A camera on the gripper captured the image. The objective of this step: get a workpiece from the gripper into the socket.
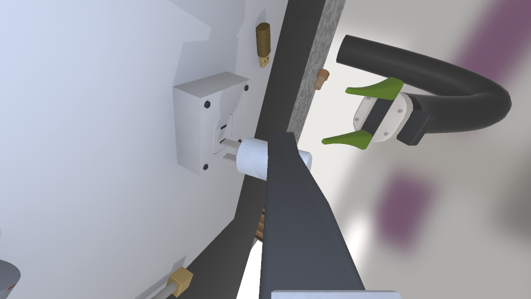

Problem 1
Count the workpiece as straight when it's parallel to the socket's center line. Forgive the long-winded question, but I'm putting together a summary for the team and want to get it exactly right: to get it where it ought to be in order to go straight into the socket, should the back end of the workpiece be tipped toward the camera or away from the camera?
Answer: Away
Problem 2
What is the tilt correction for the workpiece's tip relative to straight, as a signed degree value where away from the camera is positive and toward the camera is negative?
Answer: -4.5°
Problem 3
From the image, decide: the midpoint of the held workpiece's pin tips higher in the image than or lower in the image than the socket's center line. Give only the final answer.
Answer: lower
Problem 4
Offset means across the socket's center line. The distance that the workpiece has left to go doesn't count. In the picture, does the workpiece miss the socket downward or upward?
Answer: It misses downward in the picture.
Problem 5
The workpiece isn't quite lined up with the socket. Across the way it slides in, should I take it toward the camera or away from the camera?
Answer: away
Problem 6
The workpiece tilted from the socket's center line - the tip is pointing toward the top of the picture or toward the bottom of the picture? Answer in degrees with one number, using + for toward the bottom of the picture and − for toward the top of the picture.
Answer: 8.3
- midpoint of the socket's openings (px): (223, 134)
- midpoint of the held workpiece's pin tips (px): (224, 148)
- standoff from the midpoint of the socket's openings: 7 mm
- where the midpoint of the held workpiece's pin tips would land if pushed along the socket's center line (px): (215, 144)
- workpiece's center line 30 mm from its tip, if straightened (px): (259, 165)
